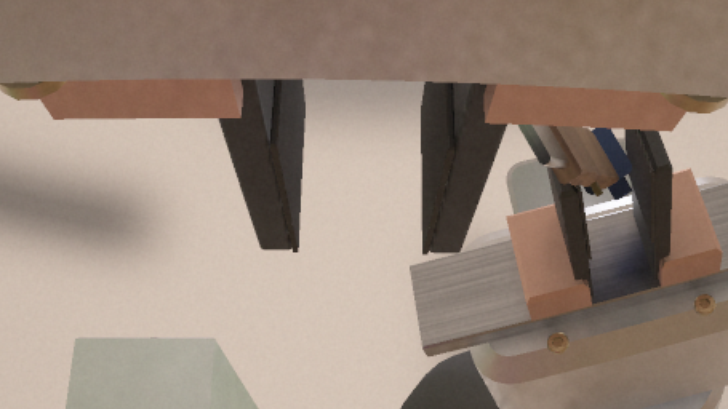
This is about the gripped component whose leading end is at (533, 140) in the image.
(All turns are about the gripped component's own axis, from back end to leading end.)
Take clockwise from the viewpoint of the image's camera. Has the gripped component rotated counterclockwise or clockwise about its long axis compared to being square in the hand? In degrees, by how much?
Counterclockwise, 15 degrees
